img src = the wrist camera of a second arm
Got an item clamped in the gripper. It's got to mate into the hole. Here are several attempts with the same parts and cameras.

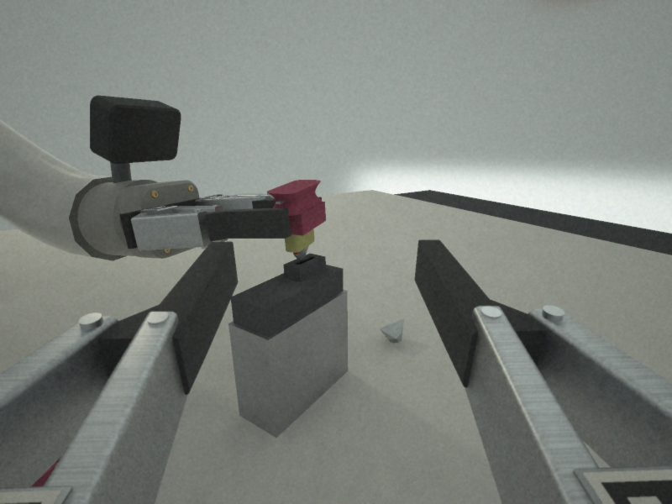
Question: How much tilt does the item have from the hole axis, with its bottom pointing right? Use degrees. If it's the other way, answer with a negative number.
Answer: 2
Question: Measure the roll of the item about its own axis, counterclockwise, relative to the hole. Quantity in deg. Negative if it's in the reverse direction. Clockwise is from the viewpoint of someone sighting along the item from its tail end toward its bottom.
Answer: 11
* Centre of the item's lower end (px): (301, 258)

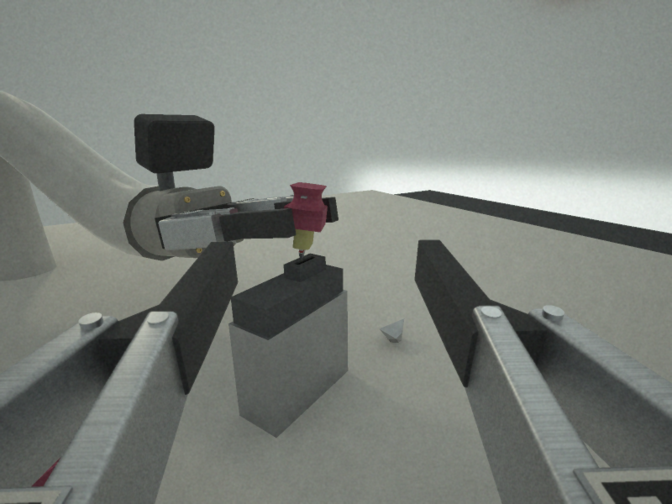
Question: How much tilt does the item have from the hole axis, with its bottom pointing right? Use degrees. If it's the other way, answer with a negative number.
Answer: -8
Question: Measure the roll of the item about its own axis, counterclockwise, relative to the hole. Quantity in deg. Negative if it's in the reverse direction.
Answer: 31
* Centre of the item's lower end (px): (301, 258)
